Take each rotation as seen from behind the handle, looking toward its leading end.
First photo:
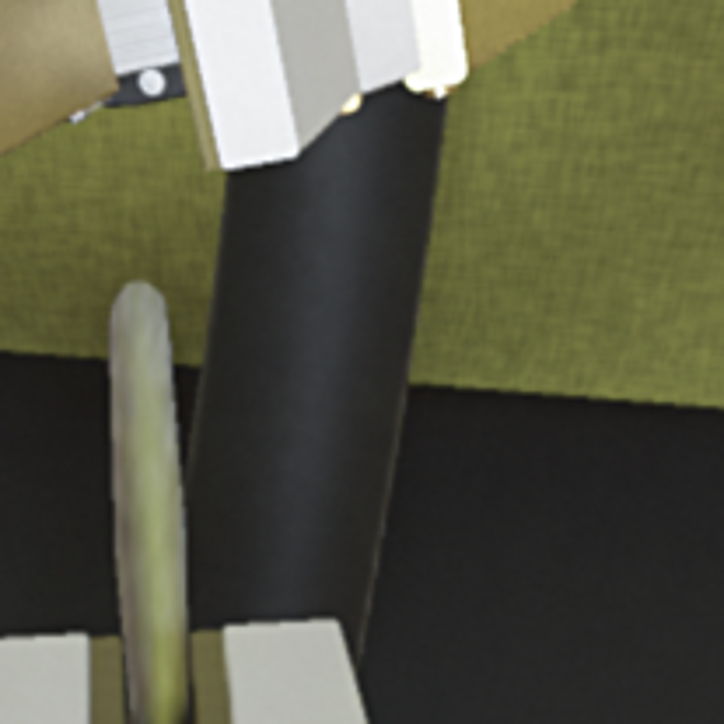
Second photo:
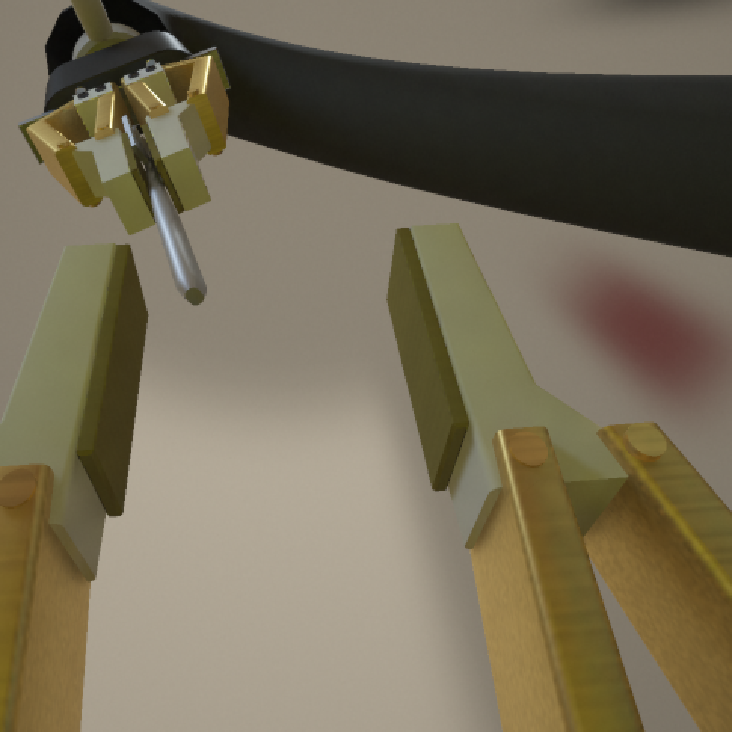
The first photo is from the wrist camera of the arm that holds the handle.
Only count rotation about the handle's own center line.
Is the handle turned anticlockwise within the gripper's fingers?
no
